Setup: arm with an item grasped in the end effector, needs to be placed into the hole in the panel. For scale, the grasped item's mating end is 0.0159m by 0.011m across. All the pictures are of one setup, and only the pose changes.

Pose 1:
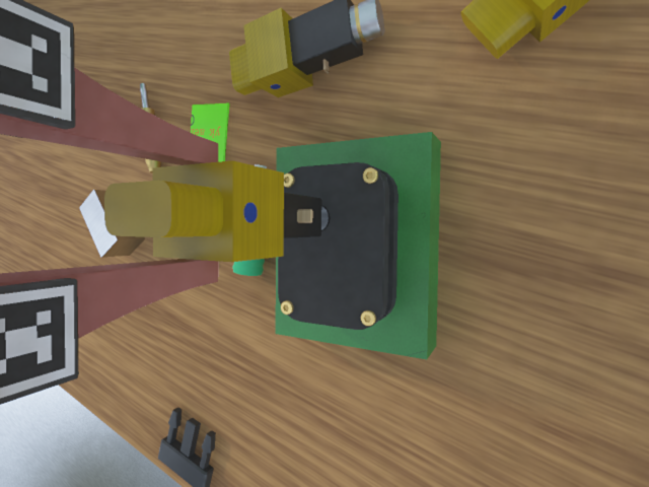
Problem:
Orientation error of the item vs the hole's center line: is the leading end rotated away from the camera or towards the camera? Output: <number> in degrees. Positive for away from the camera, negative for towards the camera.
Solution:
0
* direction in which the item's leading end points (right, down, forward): [0.46, -0.03, 0.89]

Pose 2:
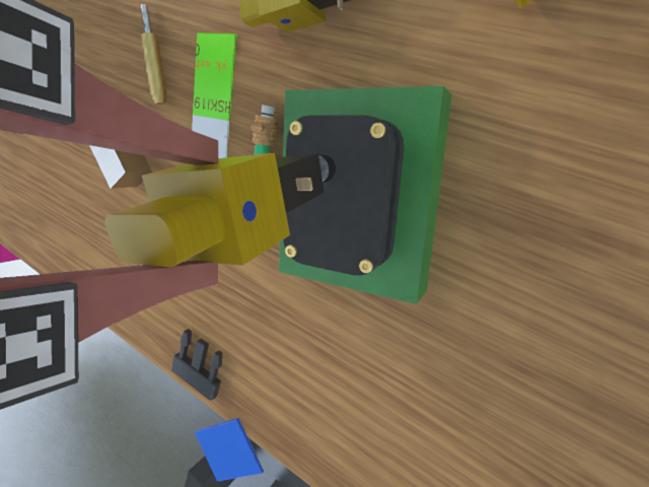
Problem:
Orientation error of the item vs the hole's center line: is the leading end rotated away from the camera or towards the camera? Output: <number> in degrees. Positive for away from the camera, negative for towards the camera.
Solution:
0
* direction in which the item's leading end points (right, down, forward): [0.46, -0.36, 0.81]

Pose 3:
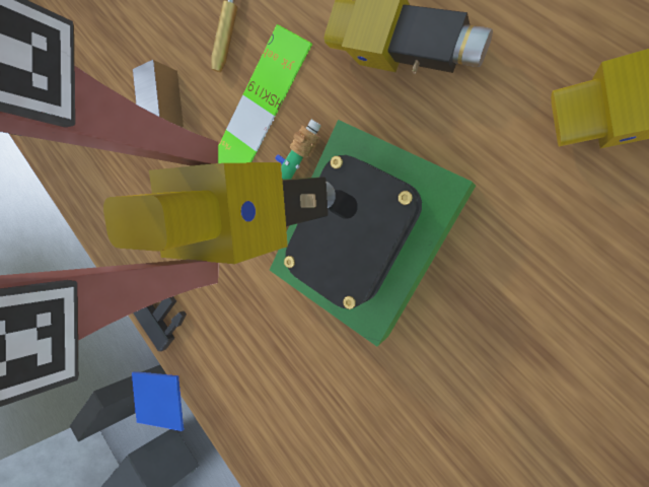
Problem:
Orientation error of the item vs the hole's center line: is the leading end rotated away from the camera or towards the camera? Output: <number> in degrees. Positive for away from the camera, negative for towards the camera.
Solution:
-3
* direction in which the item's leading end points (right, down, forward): [0.51, -0.18, 0.84]

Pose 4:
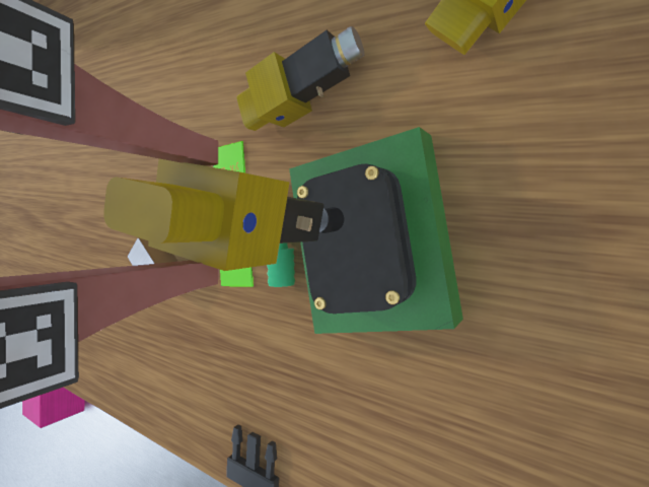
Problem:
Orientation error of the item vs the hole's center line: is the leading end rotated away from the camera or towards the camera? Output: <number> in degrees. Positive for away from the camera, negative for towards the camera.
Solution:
+4
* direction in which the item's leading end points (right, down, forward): [0.46, -0.03, 0.89]

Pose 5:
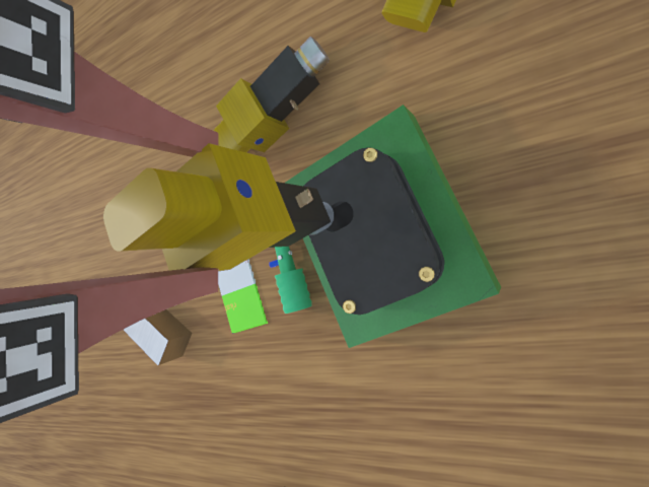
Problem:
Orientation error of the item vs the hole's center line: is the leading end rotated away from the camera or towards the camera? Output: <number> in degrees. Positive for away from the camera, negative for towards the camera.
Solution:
-2
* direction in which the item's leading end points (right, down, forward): [0.51, -0.03, 0.86]

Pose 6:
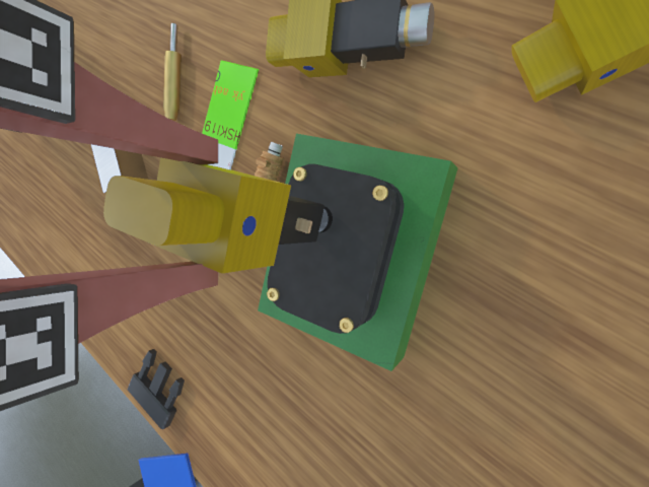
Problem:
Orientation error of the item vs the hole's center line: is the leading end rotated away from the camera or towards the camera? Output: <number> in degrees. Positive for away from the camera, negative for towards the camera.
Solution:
0
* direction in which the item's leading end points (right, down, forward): [0.46, -0.03, 0.89]

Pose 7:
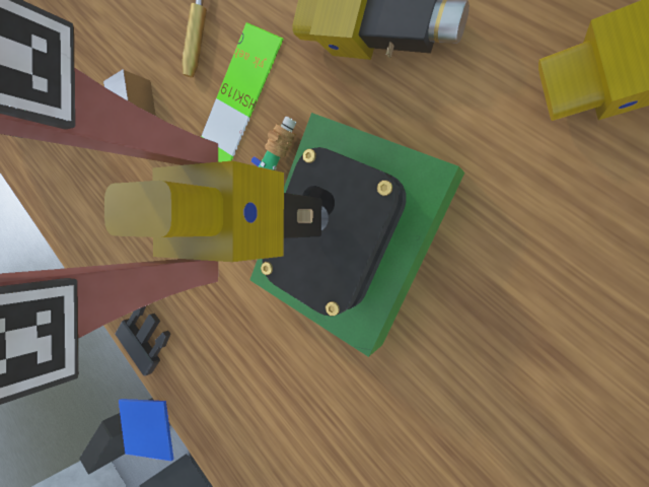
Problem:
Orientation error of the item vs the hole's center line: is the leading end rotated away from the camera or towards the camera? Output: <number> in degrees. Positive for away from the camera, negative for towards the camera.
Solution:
0
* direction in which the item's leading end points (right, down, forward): [0.46, -0.03, 0.89]

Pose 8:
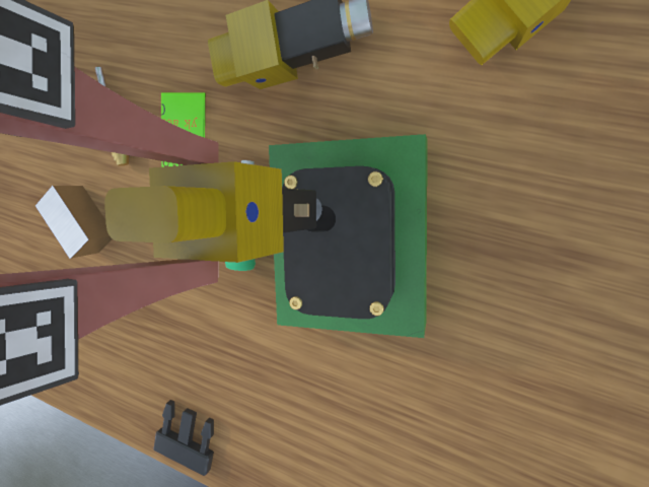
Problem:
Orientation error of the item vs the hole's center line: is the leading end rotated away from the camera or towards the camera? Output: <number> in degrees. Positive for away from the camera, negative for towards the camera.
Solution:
-6
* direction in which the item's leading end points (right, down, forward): [0.41, -0.09, 0.91]
